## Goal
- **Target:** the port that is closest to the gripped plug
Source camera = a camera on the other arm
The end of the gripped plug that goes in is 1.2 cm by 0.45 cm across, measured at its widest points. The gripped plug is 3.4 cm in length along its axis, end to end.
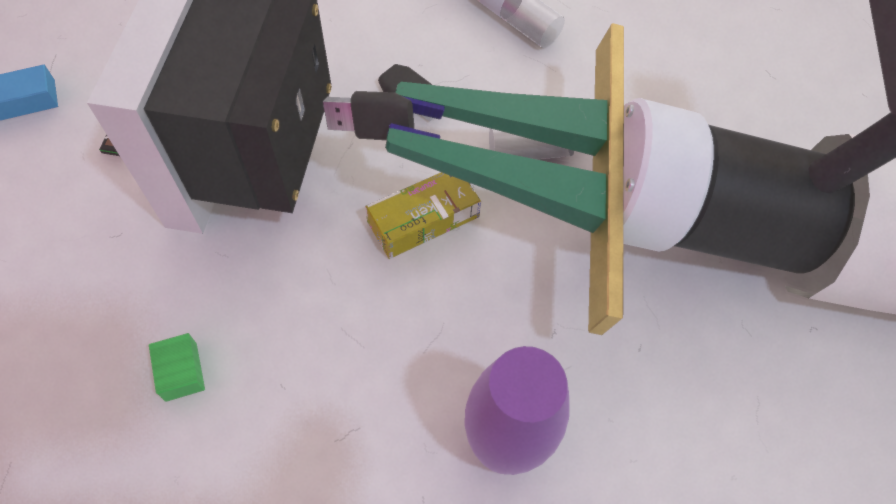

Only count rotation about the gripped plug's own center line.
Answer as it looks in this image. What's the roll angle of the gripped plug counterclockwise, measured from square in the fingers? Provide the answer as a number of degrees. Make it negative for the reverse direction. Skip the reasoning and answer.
-26.8
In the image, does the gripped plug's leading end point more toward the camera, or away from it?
Away
